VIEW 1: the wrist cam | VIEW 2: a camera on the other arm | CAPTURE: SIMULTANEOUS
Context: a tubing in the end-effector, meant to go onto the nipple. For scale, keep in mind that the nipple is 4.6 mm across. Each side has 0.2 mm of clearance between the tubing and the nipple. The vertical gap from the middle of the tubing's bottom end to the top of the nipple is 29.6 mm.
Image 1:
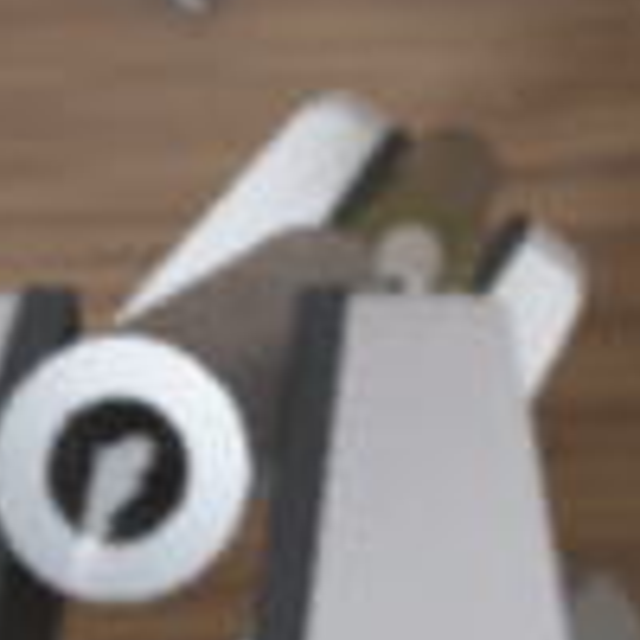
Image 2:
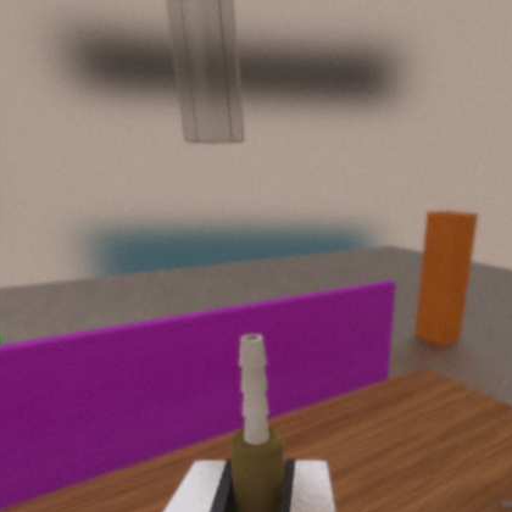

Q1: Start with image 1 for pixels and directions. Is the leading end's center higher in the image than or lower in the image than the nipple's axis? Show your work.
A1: Leading end at (308, 303), nipple at (392, 291)
Gap along the axis ≈ 29.6 mm
Pushed straight on, it lands at (352, 243)
Its miss has a component of 48.7 px up in the image
Scale that way ≈ 15.3 px/mm
Offset = 48.7 / 15.3 = 3.2 mm
Answer: Higher
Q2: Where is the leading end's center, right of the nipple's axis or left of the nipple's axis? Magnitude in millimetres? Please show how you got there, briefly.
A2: Leading end at (308, 303), nipple at (392, 291)
Gap along the axis ≈ 29.6 mm
Pushed straight on, it lands at (352, 243)
Its miss has a component of 40.4 px left
Scale that way ≈ 15.14 px/mm
Offset = 40.4 / 15.14 = 2.7 mm
Answer: 2.7 mm left
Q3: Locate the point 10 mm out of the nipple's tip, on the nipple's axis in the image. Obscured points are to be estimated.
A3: (382, 312)
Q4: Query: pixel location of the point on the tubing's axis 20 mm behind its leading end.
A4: (251, 353)
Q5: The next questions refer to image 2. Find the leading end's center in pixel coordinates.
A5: (215, 142)
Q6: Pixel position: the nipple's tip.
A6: (251, 337)
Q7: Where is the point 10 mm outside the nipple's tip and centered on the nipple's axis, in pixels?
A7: (248, 279)
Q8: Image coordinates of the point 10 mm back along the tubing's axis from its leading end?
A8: (206, 60)
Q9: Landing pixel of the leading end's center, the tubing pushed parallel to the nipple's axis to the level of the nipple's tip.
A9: (229, 335)
